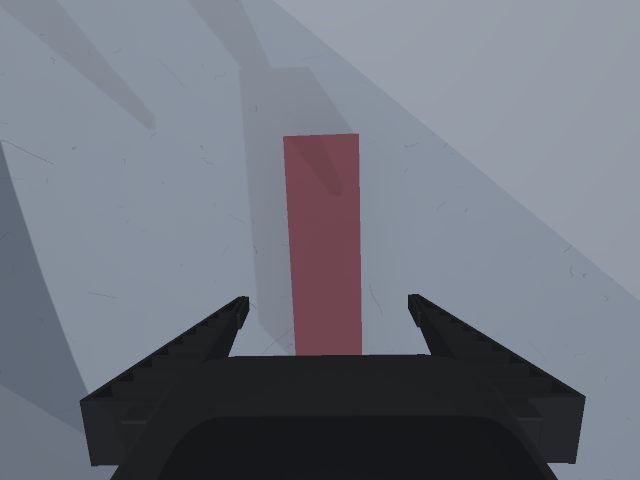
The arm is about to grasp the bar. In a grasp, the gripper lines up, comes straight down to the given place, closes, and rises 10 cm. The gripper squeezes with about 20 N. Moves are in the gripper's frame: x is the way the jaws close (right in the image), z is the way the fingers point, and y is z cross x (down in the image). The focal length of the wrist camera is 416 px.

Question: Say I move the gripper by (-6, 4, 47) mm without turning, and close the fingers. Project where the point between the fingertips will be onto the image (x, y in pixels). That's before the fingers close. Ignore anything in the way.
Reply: (315, 274)

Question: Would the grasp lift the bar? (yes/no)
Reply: yes
